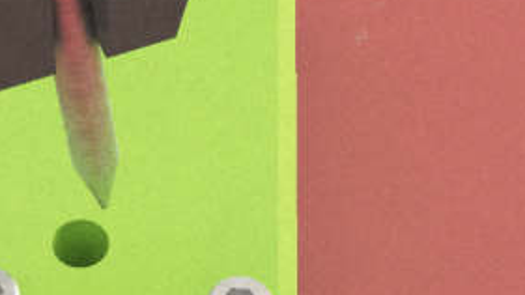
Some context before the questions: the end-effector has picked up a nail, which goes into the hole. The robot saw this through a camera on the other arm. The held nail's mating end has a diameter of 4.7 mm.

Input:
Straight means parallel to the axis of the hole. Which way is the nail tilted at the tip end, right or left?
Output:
Right
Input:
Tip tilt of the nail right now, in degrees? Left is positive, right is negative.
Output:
-5°
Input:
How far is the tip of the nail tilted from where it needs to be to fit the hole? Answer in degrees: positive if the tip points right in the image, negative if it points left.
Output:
+5°
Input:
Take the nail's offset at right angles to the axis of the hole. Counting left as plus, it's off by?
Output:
-2.6 mm
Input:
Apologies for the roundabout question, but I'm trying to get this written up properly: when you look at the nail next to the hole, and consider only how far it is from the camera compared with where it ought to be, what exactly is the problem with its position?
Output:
It's too far from the camera
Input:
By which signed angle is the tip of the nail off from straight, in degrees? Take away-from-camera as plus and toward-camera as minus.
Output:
-9°
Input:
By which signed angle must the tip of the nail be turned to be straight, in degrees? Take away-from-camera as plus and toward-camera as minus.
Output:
+9°
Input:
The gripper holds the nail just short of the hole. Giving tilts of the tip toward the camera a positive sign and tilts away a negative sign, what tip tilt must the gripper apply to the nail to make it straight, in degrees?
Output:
-9°
